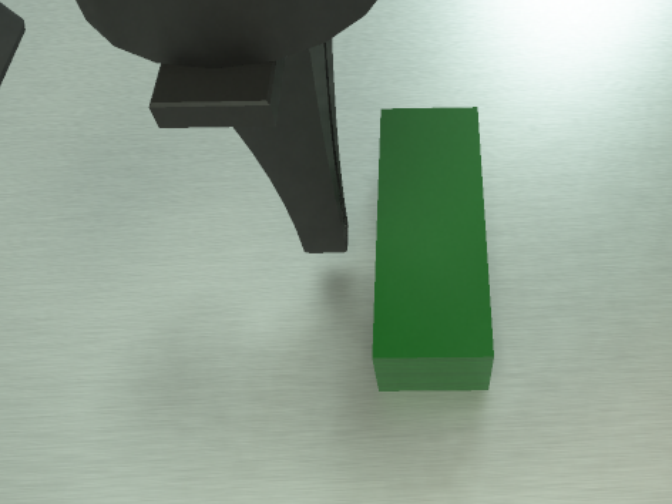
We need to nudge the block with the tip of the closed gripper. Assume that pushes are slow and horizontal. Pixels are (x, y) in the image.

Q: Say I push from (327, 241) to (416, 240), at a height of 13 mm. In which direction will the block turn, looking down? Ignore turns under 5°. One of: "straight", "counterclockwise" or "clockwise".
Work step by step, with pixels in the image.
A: In the image, it goes mostly right.
The center of mass is at (431, 240).
The push's line passes through the center of mass.
Pushing right, through the center of mass, slides it with almost no turn.
Answer: straight
